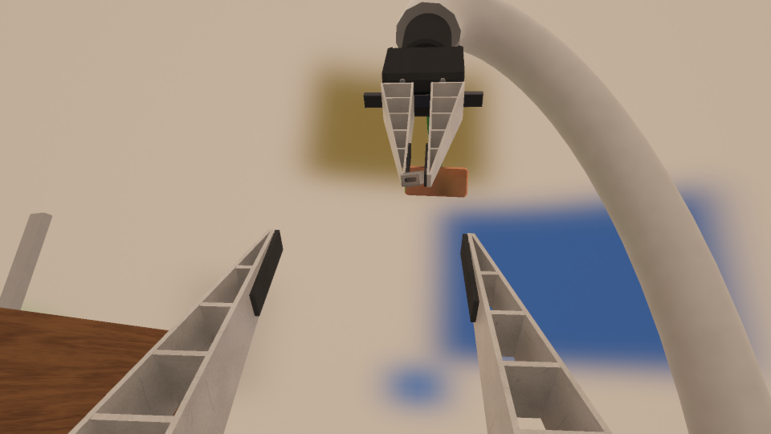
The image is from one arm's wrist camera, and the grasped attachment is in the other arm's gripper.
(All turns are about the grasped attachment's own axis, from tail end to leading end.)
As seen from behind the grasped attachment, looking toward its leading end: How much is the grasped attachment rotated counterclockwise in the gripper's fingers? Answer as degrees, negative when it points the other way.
-7
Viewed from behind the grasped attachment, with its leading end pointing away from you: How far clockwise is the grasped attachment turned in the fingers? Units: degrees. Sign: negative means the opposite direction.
7
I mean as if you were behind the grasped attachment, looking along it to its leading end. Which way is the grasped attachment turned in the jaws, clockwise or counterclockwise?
clockwise
